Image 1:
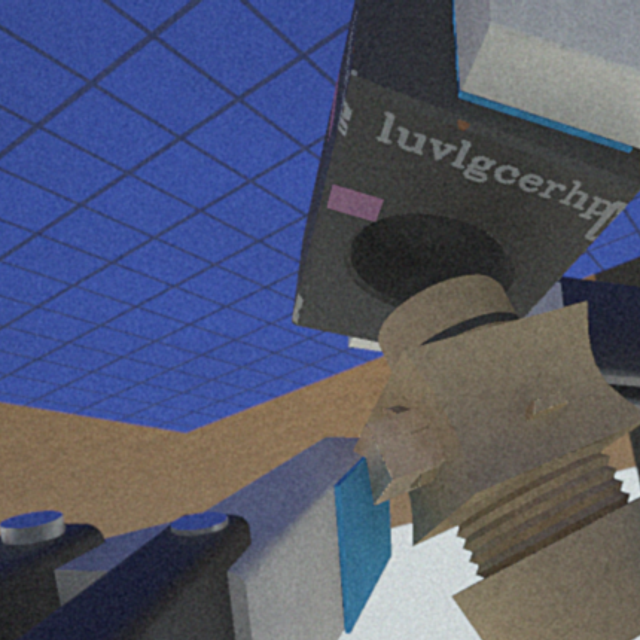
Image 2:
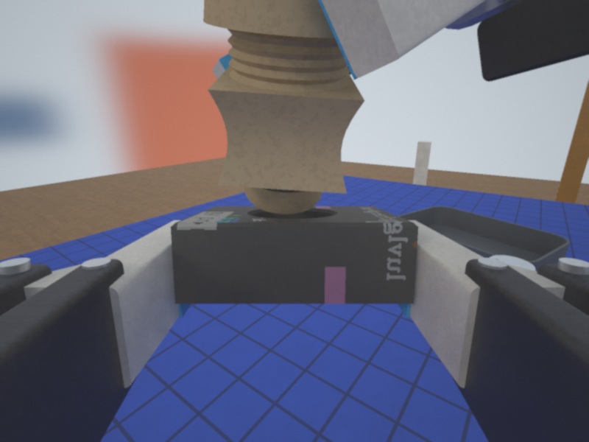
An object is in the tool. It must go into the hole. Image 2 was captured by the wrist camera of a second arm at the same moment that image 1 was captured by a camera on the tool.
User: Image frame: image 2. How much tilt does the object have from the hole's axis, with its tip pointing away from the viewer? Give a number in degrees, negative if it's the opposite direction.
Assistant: +28
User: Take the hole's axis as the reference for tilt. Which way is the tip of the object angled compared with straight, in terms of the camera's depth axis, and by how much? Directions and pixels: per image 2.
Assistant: Away from the camera, 28°
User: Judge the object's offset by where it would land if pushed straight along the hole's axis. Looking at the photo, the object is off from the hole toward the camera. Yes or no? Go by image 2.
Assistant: Yes
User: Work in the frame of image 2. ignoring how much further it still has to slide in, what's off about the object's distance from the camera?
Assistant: it's too close
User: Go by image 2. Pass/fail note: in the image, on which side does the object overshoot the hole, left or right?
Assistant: Left
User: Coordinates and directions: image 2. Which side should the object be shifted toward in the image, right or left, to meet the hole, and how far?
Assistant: Right, 2.7 mm
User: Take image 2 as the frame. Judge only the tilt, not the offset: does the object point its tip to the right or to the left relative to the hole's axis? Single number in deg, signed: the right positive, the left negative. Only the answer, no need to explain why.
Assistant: -3
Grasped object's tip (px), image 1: (439, 314)
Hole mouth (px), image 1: (430, 270)
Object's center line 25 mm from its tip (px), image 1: (506, 444)
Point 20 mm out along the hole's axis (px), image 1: (425, 380)
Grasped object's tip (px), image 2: (283, 193)
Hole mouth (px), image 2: (292, 212)
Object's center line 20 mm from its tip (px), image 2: (286, 127)
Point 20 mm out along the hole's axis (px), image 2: (292, 146)
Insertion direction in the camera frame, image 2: [0.00, 0.99, 0.15]
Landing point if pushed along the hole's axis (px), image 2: (283, 213)
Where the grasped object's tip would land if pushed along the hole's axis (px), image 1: (440, 282)
